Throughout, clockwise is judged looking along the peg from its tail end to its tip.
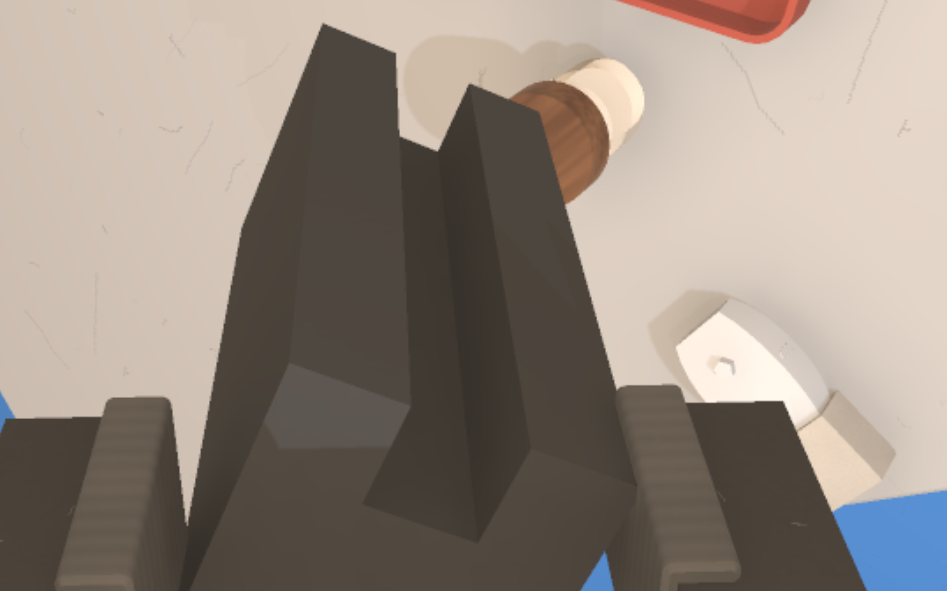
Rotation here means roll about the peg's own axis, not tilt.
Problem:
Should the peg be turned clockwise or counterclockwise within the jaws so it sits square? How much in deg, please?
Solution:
counterclockwise, 24°
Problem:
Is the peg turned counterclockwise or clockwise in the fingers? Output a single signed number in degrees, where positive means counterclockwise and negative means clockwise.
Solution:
-24
